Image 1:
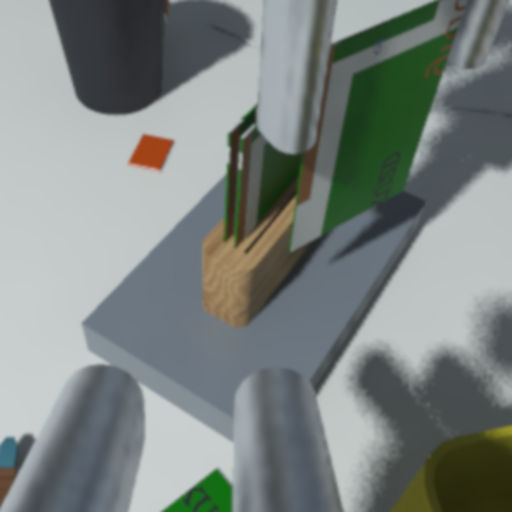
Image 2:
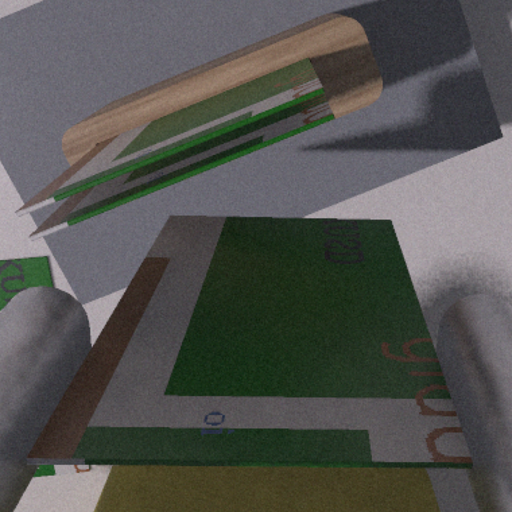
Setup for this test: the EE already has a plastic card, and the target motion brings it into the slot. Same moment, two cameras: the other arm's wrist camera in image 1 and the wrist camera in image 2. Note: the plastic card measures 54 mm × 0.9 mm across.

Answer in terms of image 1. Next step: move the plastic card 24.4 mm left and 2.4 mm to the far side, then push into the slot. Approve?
Not yet. Tilt the plastic card's rear end 2.9° to the far side, pivoting on its leading end. Turn it 23.2° counterclockwise, as seen from its rear end. Then make that move, and push it straight in.

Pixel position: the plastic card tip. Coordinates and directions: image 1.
(348, 219)

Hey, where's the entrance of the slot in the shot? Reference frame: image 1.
(284, 207)

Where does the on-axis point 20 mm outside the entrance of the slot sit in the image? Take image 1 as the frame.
(289, 168)

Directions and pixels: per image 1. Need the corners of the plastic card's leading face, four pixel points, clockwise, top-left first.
(291, 249), (399, 191), (400, 192), (293, 250)

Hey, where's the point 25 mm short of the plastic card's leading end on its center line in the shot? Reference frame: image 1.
(359, 173)

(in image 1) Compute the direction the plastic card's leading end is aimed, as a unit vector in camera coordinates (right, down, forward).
[-0.03, 0.58, 0.81]

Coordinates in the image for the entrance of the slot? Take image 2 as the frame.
(218, 138)

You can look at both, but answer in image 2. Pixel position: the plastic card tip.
(281, 218)

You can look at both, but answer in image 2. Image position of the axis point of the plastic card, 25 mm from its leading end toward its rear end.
(276, 260)

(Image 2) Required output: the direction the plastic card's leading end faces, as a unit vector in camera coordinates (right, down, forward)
[-0.02, -0.29, 0.96]

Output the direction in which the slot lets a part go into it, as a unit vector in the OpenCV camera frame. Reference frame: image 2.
[-0.07, -0.27, 0.96]

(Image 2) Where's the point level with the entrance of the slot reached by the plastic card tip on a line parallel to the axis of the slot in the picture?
(281, 215)

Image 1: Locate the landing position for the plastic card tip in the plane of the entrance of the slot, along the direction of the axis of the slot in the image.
(347, 224)
